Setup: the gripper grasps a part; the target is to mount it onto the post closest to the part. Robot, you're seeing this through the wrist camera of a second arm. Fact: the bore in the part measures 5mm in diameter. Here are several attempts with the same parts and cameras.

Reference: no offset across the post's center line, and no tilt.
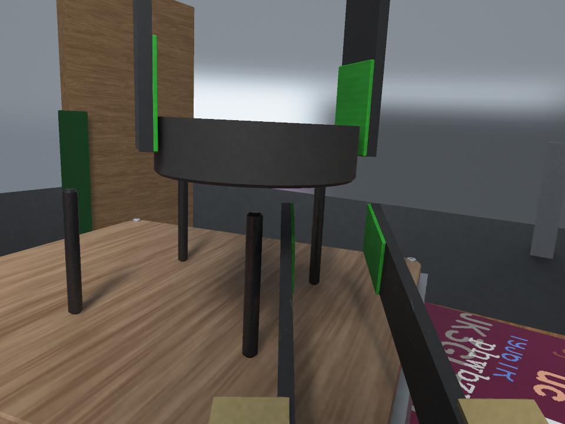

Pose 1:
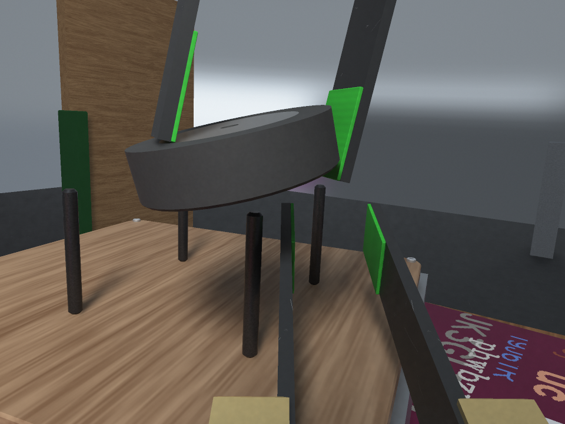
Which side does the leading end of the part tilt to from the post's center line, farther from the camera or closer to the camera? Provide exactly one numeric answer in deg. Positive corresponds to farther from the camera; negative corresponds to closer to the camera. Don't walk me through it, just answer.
5
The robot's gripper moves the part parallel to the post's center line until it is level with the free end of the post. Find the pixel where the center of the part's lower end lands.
[240, 212]
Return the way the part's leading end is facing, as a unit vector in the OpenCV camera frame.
[0.19, 0.94, 0.29]
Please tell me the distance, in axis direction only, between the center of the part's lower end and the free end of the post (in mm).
9.7
